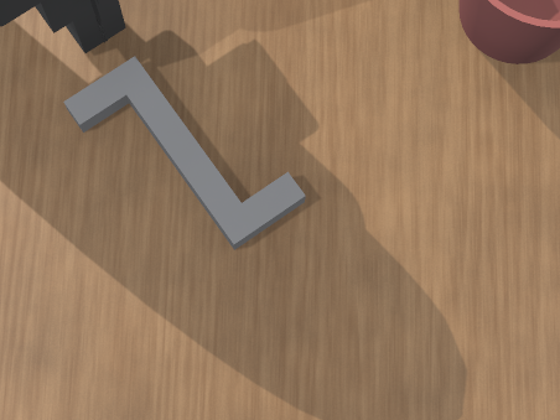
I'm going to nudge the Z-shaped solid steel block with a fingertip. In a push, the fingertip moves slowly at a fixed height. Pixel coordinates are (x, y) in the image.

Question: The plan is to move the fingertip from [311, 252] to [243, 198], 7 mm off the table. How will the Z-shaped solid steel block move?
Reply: It slides along with almost no turn.
